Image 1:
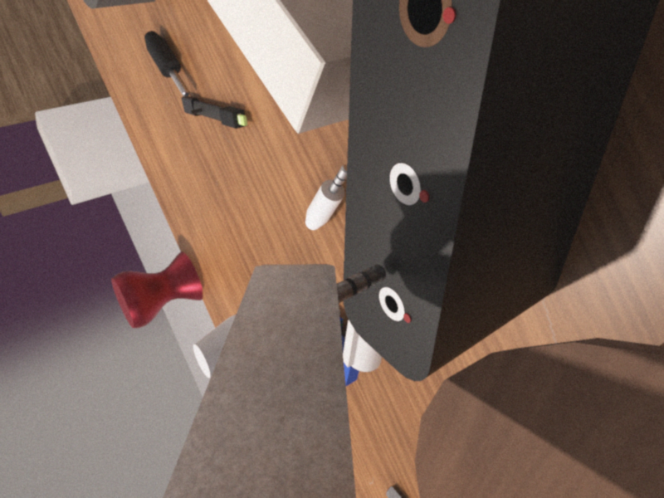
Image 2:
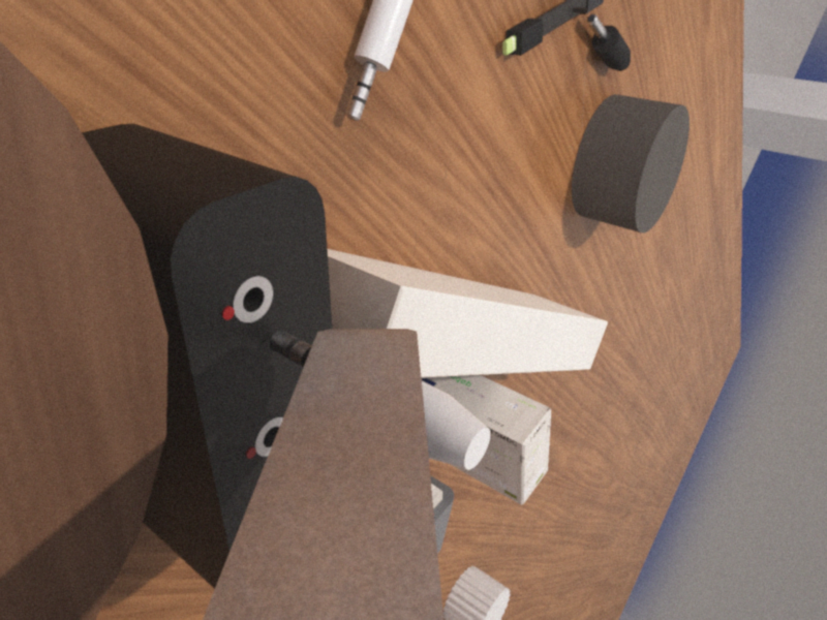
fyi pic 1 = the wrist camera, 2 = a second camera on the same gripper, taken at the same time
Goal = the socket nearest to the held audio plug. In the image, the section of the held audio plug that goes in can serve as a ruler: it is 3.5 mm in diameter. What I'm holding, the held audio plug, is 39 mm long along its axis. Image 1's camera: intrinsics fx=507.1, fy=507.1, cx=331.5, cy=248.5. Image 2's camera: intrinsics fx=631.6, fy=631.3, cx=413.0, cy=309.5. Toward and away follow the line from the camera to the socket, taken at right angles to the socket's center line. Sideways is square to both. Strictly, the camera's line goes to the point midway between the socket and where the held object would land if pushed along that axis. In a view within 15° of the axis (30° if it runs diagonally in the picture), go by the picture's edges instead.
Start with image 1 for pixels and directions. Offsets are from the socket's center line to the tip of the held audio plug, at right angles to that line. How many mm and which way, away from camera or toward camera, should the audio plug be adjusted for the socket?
4.7 mm away from the camera.
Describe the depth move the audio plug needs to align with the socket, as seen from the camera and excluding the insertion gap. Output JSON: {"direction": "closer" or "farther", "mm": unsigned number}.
{"direction": "farther", "mm": 4.7}
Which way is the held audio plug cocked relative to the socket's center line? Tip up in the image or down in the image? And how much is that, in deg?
0.0°
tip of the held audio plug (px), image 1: (381, 271)
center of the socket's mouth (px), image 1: (391, 304)
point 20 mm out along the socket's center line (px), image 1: (311, 347)
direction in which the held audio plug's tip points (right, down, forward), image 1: [0.80, -0.35, 0.49]
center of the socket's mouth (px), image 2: (253, 299)
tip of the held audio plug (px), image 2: (276, 339)
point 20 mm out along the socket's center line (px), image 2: (349, 348)
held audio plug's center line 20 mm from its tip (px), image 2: (369, 390)
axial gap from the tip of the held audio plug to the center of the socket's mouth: 1.4 mm
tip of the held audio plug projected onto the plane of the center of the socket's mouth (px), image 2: (270, 336)
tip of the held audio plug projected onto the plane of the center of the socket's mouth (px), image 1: (387, 268)
